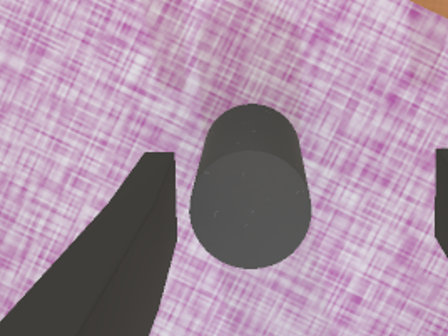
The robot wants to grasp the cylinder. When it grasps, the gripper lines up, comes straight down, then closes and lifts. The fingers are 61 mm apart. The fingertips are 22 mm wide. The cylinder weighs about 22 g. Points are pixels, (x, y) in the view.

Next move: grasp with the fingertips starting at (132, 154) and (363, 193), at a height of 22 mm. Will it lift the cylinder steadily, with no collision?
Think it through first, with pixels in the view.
Way in: clear.
The fingers overlap it by 17 mm from their tips.
Width at the pads: 27 mm
Once gripped, the pads press on it head-on.
Weight: about 22 g
Center of mass: (251, 177), 2 mm horizontally from the middle of where it's gripped
The pads can hold that.
Answer: Yes.
